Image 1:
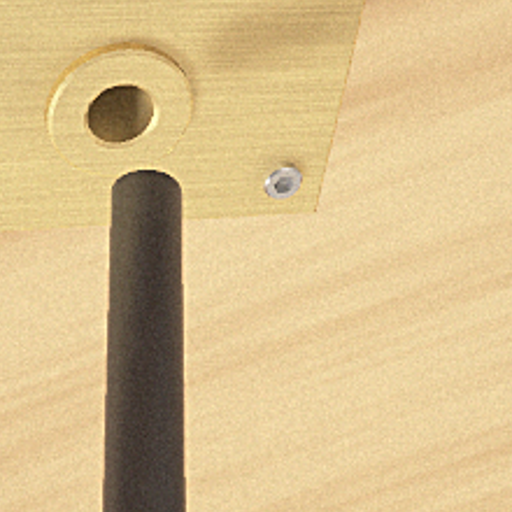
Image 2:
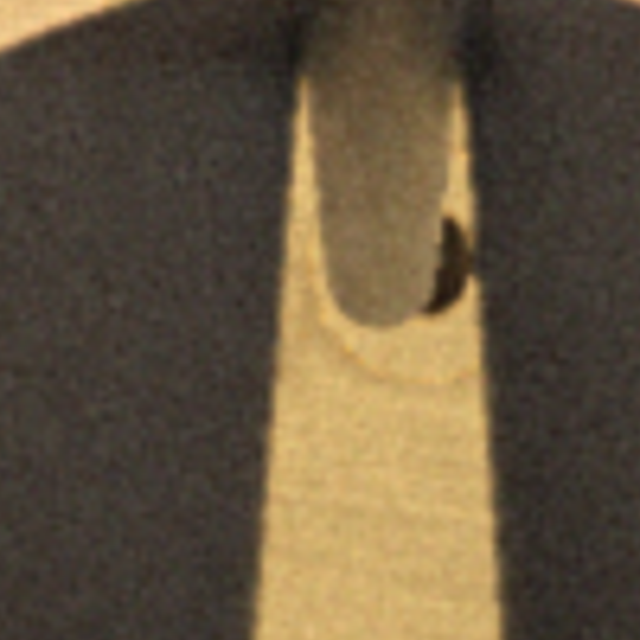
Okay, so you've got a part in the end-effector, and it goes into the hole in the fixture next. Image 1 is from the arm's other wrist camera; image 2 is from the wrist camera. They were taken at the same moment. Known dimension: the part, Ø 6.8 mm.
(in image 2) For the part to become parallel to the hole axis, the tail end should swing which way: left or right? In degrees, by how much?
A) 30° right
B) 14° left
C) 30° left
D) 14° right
B
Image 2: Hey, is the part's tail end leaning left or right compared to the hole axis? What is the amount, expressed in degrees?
14° right
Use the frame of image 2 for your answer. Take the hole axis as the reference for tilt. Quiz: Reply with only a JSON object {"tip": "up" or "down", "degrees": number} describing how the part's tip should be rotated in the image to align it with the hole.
{"tip": "up", "degrees": 12}
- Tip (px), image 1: (146, 193)
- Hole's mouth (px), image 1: (121, 116)
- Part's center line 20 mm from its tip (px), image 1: (145, 366)
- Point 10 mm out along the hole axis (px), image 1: (145, 173)
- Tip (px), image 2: (380, 271)
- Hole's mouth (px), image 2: (419, 262)
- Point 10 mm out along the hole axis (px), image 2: (382, 271)
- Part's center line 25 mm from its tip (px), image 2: (380, 194)
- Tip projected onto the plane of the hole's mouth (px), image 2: (429, 260)
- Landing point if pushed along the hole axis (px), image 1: (115, 118)
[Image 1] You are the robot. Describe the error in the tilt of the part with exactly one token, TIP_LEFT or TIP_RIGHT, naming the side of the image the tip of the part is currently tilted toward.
TIP_RIGHT
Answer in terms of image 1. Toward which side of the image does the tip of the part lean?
Right
